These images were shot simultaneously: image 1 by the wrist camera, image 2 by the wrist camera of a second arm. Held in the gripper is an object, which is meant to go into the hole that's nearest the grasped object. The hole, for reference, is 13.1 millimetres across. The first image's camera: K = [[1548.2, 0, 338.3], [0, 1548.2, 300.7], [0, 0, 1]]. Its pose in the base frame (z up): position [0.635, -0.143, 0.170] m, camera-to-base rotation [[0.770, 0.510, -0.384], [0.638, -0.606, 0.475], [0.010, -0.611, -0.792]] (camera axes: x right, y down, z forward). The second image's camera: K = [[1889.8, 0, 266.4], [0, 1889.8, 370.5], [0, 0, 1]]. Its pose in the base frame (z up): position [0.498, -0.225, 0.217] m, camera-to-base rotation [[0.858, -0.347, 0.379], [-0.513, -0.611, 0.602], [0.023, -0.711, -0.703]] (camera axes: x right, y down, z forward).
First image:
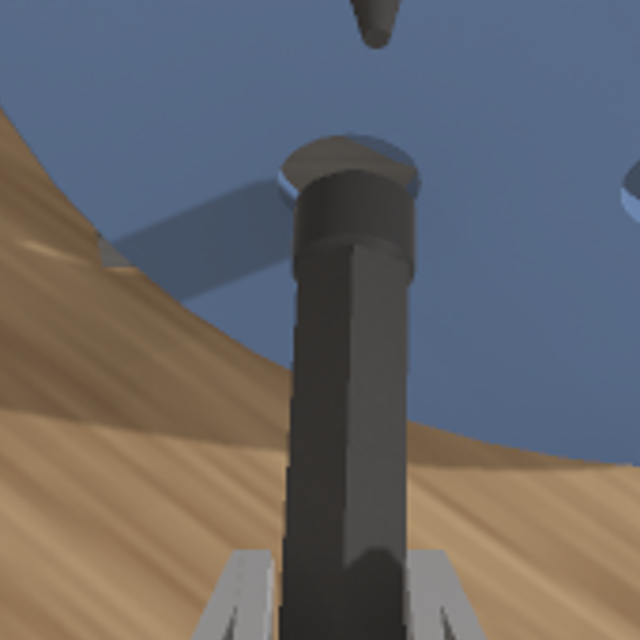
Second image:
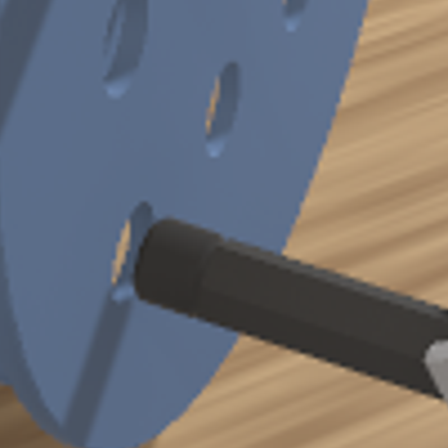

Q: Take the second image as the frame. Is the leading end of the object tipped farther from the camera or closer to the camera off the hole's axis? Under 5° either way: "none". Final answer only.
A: none

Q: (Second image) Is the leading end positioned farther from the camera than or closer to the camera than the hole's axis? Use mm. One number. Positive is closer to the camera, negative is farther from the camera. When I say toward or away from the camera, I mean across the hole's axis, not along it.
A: -0.7

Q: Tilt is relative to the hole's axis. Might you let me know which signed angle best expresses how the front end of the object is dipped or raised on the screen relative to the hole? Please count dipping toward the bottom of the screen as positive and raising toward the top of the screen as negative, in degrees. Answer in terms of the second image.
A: -4°

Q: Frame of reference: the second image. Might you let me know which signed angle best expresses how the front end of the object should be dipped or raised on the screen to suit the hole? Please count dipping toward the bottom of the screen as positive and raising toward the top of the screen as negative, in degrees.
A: +4°
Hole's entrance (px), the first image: [349, 184]
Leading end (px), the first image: [355, 200]
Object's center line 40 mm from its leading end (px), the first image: [343, 616]
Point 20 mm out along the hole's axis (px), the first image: [349, 363]
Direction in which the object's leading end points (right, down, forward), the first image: [0.03, -0.83, 0.56]
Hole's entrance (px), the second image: [133, 253]
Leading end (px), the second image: [147, 256]
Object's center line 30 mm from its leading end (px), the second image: [378, 332]
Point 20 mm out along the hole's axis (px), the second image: [288, 292]
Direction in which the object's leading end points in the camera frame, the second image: [-0.93, -0.31, 0.20]
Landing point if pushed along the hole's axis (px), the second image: [135, 253]
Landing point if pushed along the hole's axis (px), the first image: [355, 187]

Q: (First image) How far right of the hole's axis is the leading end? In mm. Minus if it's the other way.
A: 0.5
